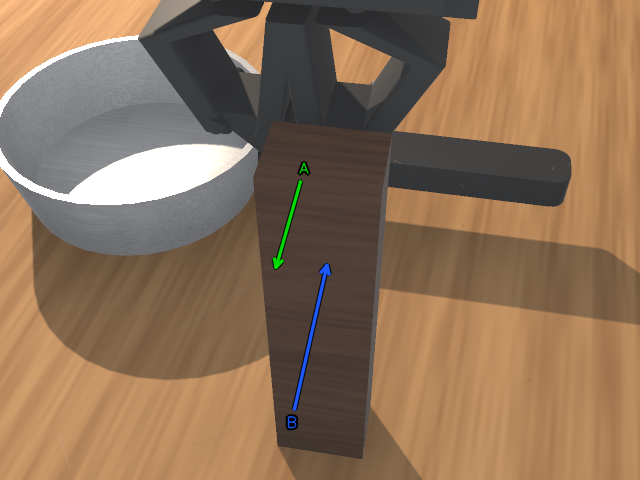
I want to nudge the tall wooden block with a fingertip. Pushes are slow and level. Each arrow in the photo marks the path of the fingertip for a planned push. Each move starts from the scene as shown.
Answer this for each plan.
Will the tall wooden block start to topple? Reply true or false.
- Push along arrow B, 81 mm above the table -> true
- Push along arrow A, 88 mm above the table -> true
